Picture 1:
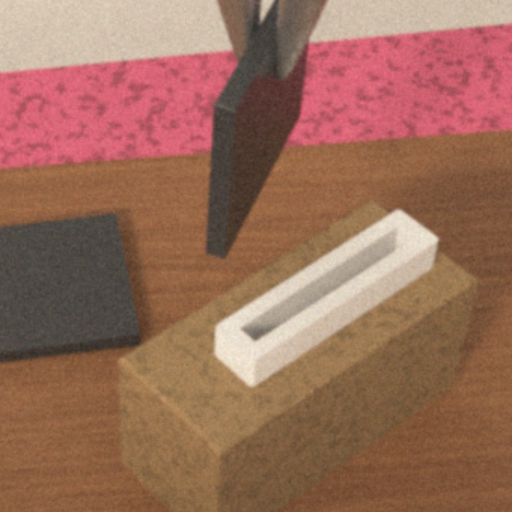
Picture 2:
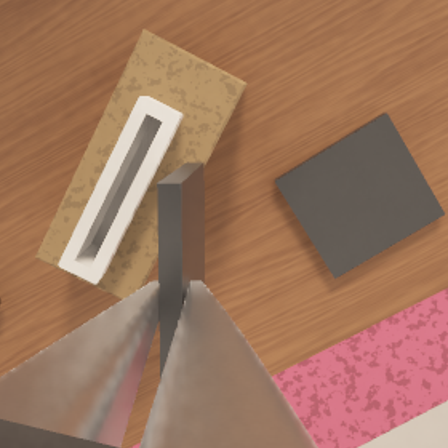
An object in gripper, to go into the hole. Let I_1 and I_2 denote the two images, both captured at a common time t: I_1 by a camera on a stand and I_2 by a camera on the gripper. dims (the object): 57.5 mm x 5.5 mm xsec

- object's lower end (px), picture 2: (196, 248)
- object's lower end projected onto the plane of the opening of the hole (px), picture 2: (199, 239)
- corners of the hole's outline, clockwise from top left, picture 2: (146, 113), (162, 121), (90, 268), (74, 260)
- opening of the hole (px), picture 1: (329, 282)
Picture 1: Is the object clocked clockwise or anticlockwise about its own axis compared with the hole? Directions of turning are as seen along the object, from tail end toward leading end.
anticlockwise
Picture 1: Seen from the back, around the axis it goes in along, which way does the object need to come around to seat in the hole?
Clockwise
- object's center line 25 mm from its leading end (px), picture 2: (186, 270)
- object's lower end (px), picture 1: (254, 183)
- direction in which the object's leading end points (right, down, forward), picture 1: [0.03, 0.59, 0.81]
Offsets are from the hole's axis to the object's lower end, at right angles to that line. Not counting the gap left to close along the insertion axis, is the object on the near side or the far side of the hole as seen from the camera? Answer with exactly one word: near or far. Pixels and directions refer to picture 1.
far
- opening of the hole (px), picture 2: (117, 192)
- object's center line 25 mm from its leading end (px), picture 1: (260, 116)
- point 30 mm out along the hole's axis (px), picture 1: (339, 200)
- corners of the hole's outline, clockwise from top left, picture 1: (239, 328), (399, 225), (415, 237), (255, 342)
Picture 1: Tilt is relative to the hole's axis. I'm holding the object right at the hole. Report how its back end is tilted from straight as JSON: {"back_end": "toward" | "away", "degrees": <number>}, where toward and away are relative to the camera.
{"back_end": "toward", "degrees": 3.0}
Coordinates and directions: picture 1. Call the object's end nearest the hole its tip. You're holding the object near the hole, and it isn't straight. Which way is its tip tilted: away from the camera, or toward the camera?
away
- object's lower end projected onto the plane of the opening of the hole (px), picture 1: (252, 212)
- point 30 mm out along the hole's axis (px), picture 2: (94, 212)
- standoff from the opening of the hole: 11.3 mm
